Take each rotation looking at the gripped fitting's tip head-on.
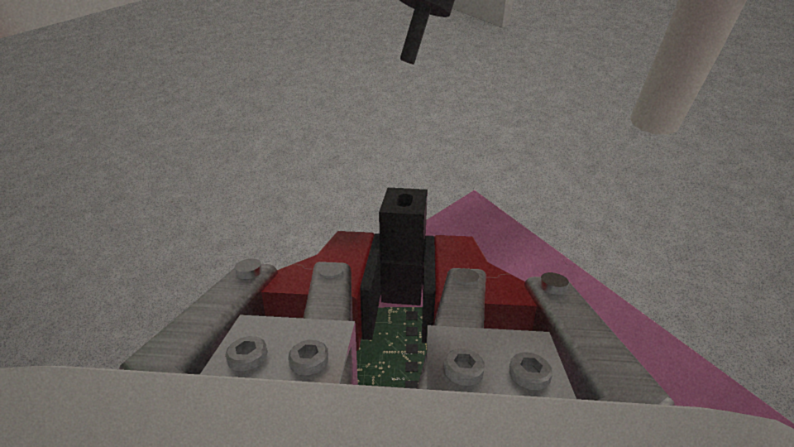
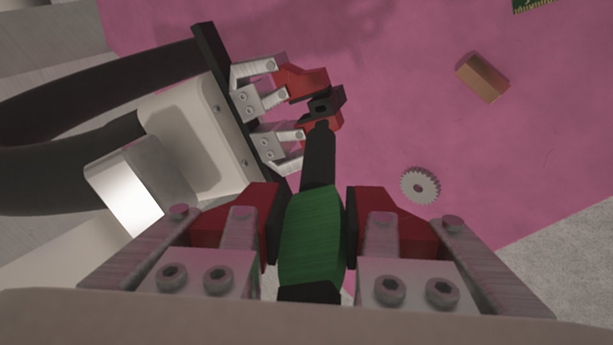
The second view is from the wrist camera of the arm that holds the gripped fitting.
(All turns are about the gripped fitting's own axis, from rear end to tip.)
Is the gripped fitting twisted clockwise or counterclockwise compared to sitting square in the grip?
clockwise
